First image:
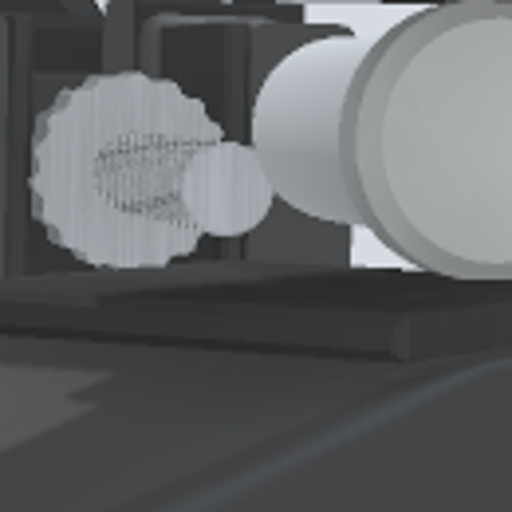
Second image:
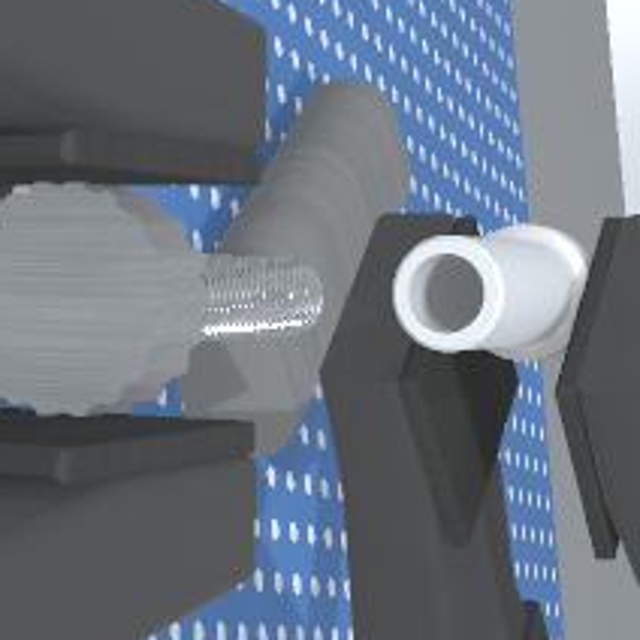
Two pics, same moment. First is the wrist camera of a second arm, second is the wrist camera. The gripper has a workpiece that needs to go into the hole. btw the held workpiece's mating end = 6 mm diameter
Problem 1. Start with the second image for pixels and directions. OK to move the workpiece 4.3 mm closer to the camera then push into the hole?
Yes. It's already straight, so go ahead.
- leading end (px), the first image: (228, 189)
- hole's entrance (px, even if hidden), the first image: (340, 129)
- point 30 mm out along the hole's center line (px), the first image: (215, 119)
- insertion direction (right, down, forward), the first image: [0.36, 0.03, -0.93]
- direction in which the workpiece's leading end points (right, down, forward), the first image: [0.35, 0.03, -0.93]
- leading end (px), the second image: (288, 296)
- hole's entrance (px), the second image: (446, 293)
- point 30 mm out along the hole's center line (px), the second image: (315, 294)
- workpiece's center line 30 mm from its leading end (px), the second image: (107, 298)
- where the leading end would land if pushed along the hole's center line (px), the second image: (398, 295)
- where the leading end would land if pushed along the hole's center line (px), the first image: (332, 208)
